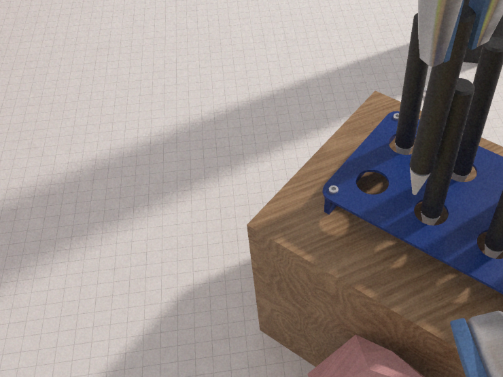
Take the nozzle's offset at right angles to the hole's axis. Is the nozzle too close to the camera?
Yes.
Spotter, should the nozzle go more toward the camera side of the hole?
No
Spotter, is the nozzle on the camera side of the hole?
Yes
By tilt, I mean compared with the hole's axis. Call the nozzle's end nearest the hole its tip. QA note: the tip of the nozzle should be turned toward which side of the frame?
Right
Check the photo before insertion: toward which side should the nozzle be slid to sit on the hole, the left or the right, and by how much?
The left, 19.2 mm
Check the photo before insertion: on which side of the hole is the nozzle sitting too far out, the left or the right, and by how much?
The right, 19.2 mm
